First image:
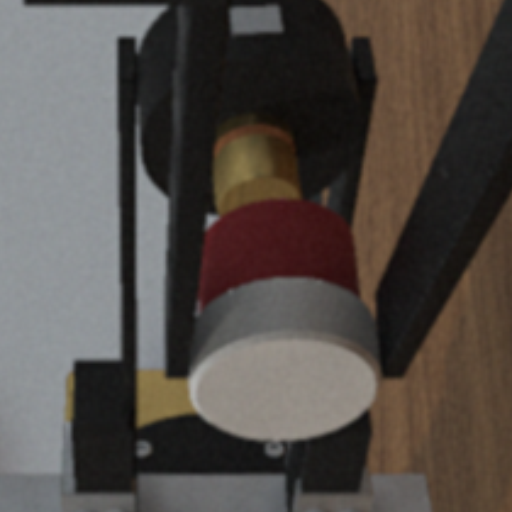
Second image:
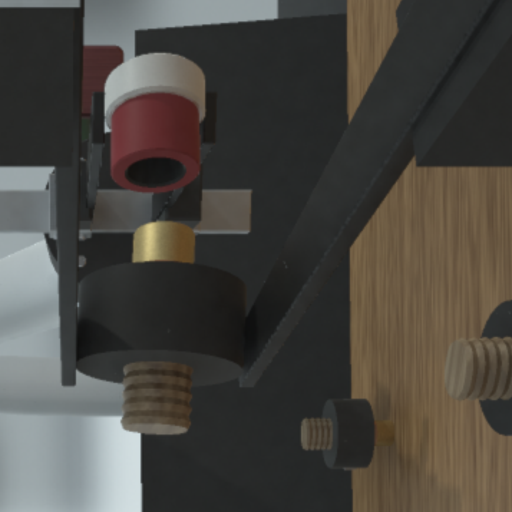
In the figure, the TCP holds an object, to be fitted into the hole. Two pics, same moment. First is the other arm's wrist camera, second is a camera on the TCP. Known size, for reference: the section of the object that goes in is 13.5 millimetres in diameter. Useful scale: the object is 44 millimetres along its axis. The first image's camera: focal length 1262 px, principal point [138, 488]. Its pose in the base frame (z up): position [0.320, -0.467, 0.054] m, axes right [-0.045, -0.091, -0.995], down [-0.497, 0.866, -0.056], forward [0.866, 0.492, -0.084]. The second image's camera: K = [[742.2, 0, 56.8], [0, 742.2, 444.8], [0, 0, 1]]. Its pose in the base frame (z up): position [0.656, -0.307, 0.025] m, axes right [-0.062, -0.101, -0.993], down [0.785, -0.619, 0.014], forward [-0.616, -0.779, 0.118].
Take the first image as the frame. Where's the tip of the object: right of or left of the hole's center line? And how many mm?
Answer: 2.0 mm left
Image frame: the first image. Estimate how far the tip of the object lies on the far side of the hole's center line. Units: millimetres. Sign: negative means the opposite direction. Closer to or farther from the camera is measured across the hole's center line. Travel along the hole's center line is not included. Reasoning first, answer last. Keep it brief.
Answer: Tip at [259, 205], hole at [275, 250]
Gap along the axis ≈ 22.7 mm
Pushed straight in, it lands at [266, 319]
Its miss has a component of 67.4 px away from the camera
Scale that way ≈ 4.36 px/mm
Offset = 67.4 / 4.36 = 15.5 mm
So: 15.5
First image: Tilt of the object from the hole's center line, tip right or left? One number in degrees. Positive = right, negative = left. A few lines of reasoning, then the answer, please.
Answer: Tip at [259, 205]
30 mm back along its center line: [241, 70]
If it were straight, that would be at [250, 72]
The difference has a component of 9.1 px left
At about 5.89 px/mm, that's 9.1 / 5.89 = 1.5 mm
Its back end leans asin(1.5 / 30) = 3° that way, so its tip points right
So: 3
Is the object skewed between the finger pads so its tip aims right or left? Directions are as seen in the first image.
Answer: right
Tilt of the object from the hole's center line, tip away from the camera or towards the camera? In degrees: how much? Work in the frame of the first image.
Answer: 2° away
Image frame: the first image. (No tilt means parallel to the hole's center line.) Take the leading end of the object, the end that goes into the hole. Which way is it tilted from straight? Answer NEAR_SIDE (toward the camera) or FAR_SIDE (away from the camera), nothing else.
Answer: FAR_SIDE
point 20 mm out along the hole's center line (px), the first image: [268, 145]
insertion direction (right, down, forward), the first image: [0.00, 0.87, -0.50]
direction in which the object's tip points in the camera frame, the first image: [0.05, 0.88, -0.48]
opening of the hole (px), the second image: [155, 172]
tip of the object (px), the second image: [164, 233]
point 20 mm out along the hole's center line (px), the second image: [155, 249]
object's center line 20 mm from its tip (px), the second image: [160, 320]
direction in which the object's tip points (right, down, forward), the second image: [0.06, -0.99, 0.11]
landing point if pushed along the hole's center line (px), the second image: [163, 138]
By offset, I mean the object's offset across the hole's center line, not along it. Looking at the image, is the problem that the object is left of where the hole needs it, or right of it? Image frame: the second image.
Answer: It's right of it.
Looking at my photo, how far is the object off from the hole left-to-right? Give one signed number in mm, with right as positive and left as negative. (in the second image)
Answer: +2.0 mm
